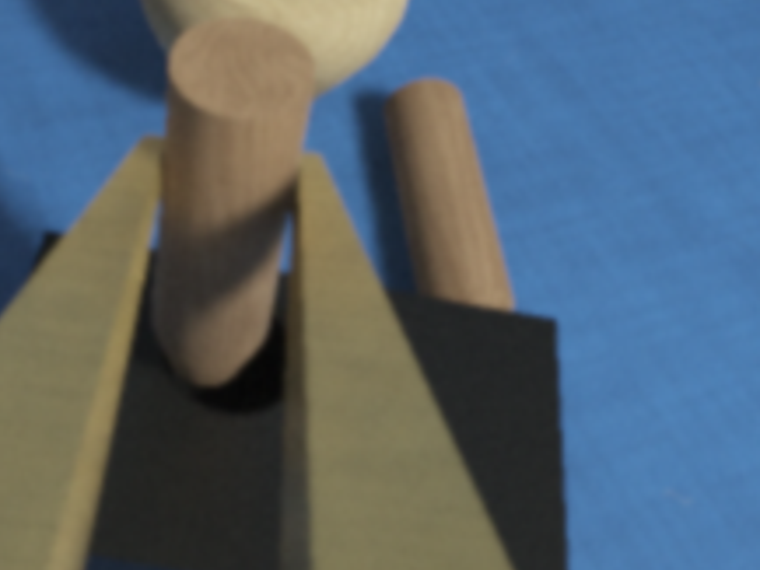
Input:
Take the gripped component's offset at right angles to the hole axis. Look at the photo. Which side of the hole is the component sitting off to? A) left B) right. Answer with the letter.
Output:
A
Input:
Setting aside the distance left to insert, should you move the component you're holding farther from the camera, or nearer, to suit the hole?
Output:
Farther
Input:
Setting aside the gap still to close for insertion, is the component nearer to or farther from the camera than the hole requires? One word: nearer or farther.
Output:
nearer
